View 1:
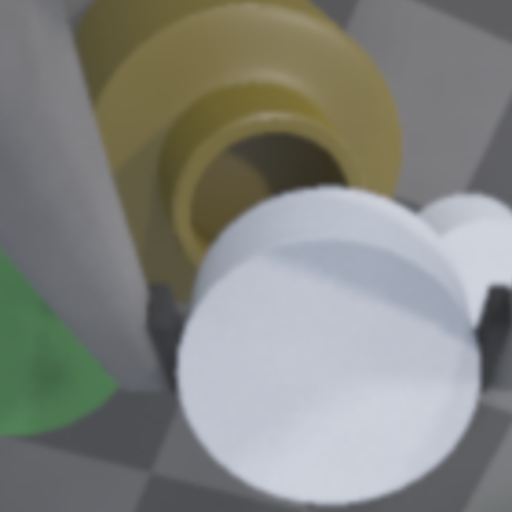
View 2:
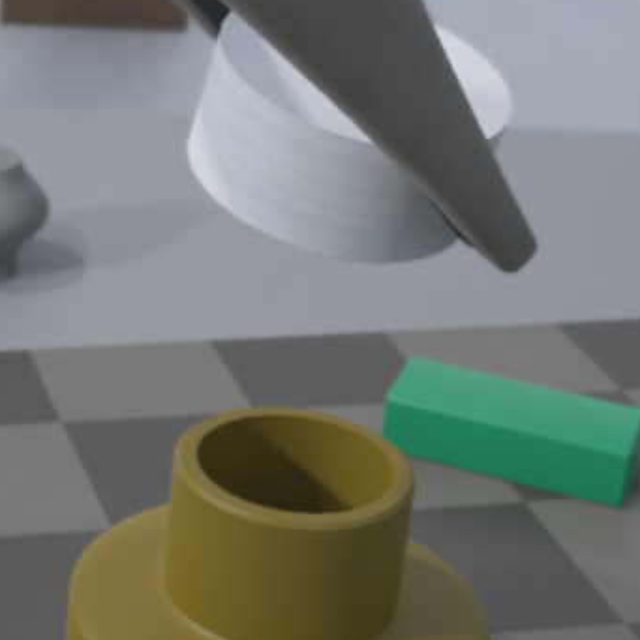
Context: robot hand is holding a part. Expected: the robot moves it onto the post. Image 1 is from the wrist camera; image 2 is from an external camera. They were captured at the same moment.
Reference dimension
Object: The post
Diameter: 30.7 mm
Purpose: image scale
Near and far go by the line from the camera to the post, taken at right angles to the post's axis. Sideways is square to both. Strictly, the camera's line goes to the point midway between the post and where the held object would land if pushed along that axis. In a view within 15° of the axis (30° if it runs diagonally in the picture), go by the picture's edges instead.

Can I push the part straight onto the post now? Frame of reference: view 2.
No. Tilt the part's rear end 10° left and 9° to the far side, pivoting on its leading end. Move the part 1.2 mm to the far side. Then push it straight on.
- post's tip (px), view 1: (271, 209)
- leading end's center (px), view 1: (329, 316)
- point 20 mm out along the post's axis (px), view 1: (299, 260)
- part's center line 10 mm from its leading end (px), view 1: (329, 354)
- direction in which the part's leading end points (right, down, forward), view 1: [0.00, -0.51, 0.86]
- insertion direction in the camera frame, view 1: [-0.24, -0.49, 0.84]
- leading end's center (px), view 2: (327, 178)
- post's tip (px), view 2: (294, 462)
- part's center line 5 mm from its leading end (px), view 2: (339, 143)
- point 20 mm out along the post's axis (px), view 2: (311, 322)
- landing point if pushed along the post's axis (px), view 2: (293, 466)
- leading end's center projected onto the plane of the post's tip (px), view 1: (266, 204)

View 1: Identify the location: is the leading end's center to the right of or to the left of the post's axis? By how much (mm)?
0.2 mm left

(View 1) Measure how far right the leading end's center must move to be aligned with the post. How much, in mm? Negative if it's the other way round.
+0.2
